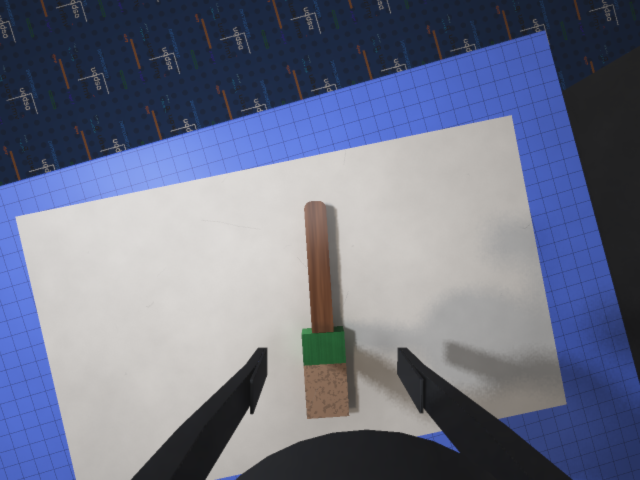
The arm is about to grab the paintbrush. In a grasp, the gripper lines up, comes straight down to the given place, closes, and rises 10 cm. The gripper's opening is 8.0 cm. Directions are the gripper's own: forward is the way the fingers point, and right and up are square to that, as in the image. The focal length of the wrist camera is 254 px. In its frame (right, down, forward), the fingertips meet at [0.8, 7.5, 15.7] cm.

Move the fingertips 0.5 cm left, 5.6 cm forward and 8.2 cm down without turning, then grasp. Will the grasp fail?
Yes.
